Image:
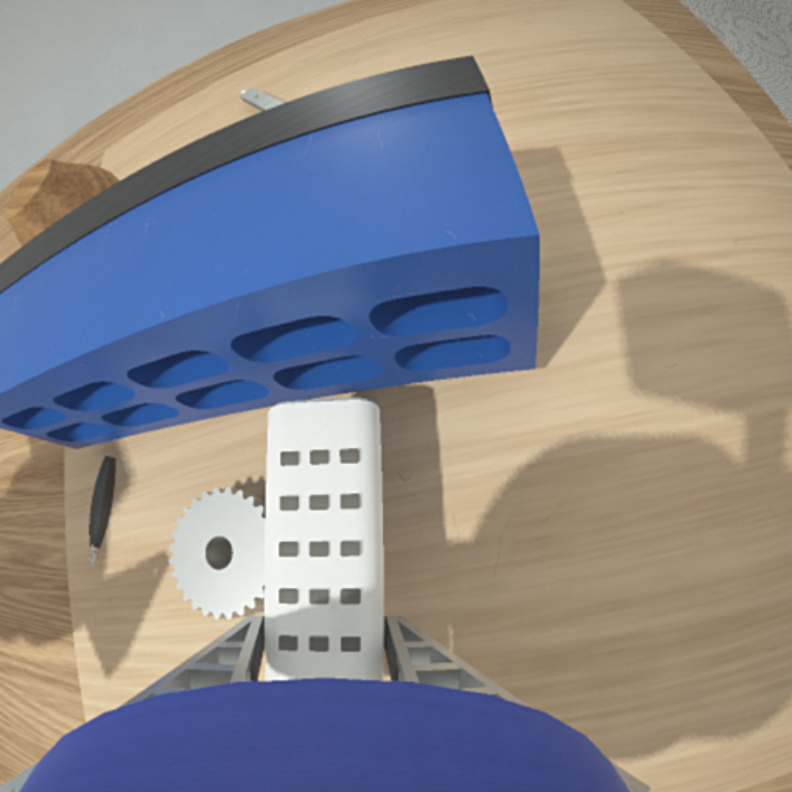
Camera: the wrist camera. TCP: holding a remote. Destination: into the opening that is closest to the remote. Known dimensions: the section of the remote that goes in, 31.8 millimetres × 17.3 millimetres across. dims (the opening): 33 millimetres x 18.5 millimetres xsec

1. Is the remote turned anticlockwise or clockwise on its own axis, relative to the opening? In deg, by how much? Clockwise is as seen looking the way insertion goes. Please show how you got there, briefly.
Across its tip, its midline runs from (275, 412) to (374, 406)
Matched to the opening, that would run from (279, 416) to (372, 402)
So it's rolled about 14° clockwise
Final answer: Clockwise, 14°
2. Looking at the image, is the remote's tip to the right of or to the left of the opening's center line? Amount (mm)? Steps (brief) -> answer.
Tip at (324, 409), opening at (326, 373)
Gap along the axis ≈ 12.0 mm
Pushed straight in, it lands at (323, 371)
Its miss has a component of 3.4 px to the left
Scale that way ≈ 3.35 px/mm
Offset = 3.4 / 3.35 = 1.0 mm
Final answer: Left, 1.0 mm
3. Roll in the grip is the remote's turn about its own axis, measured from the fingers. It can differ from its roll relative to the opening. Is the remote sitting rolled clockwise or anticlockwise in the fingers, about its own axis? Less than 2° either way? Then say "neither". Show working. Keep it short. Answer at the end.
Across its tip, its midline runs from (275, 412) to (374, 406)
Square in the fingers, that would run from (273, 409) to (374, 409)
So it's rolled about 9° anticlockwise
Final answer: Anticlockwise
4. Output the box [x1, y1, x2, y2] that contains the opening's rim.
[273, 355, 382, 389]
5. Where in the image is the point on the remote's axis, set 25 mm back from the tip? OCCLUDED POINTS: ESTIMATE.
(324, 493)
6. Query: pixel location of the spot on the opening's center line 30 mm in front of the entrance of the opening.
(329, 470)
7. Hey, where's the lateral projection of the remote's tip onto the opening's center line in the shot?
(327, 411)
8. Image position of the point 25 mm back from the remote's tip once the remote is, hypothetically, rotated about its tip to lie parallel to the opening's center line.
(326, 494)
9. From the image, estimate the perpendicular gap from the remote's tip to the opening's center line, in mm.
2.3 mm
